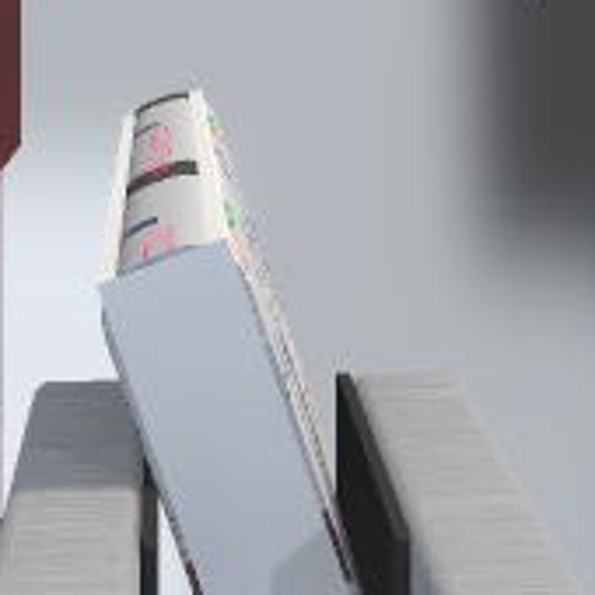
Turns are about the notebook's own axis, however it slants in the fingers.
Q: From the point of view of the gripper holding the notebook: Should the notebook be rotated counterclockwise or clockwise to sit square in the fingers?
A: Clockwise
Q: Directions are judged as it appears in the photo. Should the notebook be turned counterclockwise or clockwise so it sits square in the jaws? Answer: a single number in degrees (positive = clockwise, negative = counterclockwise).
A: 19
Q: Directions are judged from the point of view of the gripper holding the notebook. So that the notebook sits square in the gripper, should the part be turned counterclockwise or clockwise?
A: Clockwise
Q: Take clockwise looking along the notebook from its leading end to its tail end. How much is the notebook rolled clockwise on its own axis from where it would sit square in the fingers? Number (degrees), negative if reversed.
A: 19
